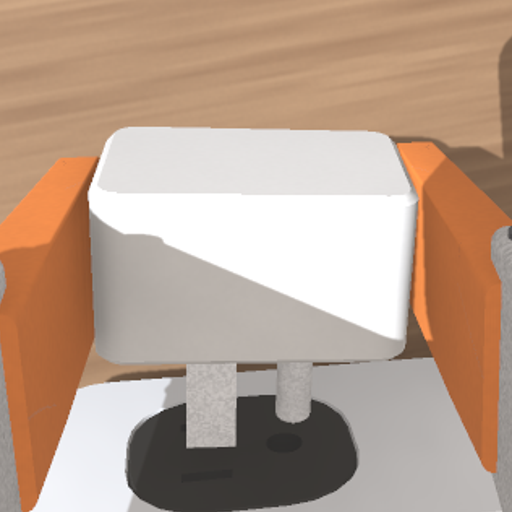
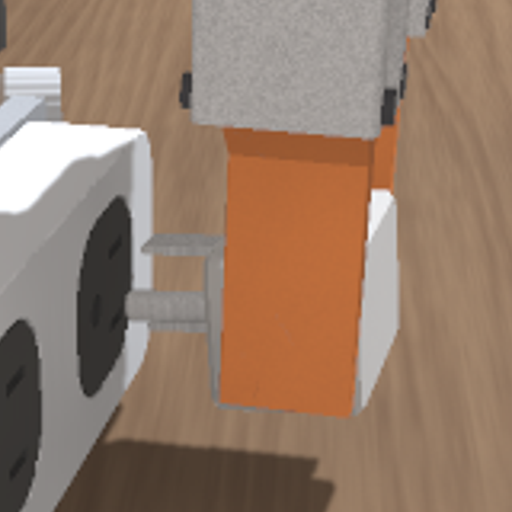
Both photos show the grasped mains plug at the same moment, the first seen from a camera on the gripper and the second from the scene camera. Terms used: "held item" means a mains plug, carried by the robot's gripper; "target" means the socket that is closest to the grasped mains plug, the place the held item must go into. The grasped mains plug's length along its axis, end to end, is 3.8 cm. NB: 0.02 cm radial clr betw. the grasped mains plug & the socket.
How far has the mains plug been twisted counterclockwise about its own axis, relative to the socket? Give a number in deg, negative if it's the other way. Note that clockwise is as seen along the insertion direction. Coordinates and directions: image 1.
-4
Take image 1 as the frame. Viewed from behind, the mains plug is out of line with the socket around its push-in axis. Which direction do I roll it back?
Counterclockwise
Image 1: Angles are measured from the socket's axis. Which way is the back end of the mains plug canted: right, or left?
It's canted right.
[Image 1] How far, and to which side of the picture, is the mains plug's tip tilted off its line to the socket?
2° to the left
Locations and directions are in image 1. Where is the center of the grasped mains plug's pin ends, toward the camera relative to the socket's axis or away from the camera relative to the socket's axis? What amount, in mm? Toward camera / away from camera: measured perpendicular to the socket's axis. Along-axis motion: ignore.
Toward, 2 mm
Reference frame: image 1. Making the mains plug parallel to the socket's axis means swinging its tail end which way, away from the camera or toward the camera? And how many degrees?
Away, 6 degrees
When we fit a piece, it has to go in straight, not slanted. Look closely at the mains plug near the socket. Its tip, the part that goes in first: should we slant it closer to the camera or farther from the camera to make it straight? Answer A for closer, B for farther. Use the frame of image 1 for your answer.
A
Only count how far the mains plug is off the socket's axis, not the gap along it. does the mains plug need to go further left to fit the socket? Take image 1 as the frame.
yes
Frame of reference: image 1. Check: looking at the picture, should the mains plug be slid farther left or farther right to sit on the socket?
Farther left
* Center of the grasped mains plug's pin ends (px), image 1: (250, 415)
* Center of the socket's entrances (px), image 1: (242, 446)
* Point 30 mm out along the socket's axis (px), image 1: (237, 245)
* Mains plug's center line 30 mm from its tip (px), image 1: (254, 216)
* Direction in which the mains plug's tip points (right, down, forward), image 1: [-0.06, 0.93, 0.37]
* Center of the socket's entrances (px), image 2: (106, 296)
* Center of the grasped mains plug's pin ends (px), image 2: (140, 292)
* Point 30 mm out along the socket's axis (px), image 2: (293, 316)
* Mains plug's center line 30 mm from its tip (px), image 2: (328, 297)
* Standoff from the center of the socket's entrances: 6 mm
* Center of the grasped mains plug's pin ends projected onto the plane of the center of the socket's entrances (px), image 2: (105, 289)
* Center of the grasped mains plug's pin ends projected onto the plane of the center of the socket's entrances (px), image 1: (250, 452)
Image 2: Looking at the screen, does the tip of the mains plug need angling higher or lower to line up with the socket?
Higher
